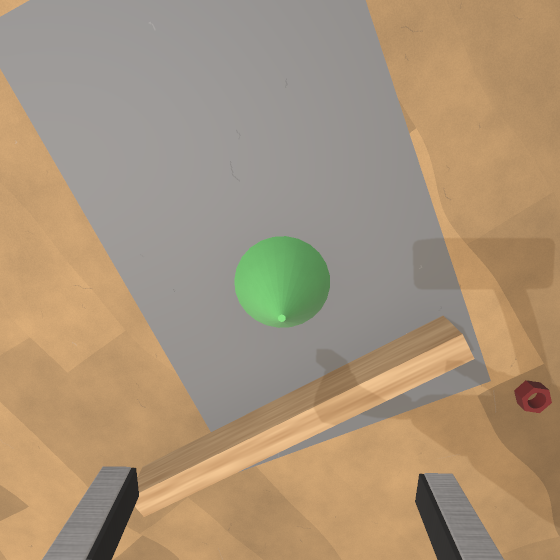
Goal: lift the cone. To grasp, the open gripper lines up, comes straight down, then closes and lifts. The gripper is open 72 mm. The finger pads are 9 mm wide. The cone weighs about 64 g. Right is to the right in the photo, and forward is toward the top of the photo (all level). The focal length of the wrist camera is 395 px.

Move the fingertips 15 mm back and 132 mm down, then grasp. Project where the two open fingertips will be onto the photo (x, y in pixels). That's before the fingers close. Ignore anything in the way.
(220, 327) and (342, 330)

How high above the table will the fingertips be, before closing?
40 mm

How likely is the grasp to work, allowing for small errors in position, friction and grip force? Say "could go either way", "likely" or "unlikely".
unlikely

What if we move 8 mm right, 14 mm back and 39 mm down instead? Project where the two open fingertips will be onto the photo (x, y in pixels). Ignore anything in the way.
(201, 429) and (399, 433)

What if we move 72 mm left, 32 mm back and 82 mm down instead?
(56, 401) and (205, 404)

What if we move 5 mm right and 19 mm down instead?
(175, 432) and (412, 437)

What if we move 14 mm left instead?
(84, 481) and (363, 486)

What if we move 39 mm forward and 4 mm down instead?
(128, 335) and (427, 341)

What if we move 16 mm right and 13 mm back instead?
(200, 522) and (469, 528)
